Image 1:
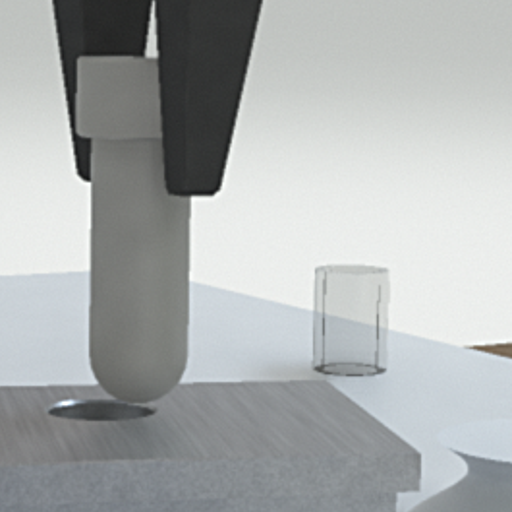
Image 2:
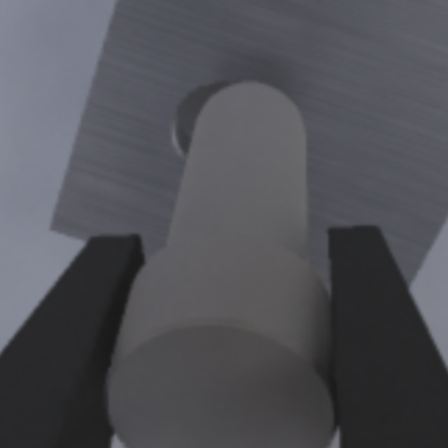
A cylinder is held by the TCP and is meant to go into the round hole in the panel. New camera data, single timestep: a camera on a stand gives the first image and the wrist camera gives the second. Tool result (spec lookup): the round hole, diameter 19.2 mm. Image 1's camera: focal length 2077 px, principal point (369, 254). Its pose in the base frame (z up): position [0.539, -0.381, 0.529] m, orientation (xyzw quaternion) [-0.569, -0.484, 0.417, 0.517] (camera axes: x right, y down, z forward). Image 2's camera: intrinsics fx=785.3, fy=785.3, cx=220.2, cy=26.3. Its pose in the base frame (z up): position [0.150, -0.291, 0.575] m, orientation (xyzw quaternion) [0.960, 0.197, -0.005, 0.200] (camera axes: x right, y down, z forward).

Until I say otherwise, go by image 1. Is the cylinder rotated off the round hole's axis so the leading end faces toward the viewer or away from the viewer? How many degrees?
0°
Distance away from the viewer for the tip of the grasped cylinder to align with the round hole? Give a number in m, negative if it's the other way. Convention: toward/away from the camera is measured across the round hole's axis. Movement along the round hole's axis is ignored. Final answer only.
0.0014
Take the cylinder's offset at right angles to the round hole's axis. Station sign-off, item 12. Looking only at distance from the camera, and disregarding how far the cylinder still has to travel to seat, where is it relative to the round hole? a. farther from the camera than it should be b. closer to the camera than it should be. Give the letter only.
b
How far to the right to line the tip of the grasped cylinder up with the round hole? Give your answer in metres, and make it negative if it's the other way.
-0.0065
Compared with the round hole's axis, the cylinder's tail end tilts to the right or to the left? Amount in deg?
0°
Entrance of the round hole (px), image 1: (101, 409)
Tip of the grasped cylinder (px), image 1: (137, 401)
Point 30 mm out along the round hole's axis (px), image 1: (103, 243)
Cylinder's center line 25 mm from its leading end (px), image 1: (140, 263)
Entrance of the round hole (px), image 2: (228, 132)
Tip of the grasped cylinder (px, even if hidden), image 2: (252, 111)
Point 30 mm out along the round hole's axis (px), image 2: (211, 241)
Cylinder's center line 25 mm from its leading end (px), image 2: (243, 197)
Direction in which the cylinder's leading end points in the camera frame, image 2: [0.09, -0.38, 0.92]
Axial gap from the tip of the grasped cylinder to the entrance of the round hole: 0.0017 m
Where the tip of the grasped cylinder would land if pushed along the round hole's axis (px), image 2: (252, 106)
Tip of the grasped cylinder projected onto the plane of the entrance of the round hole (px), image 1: (137, 411)
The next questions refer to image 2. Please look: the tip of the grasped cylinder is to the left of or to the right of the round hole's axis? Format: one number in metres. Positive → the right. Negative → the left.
0.0036
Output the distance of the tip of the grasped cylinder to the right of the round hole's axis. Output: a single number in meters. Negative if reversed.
0.0036
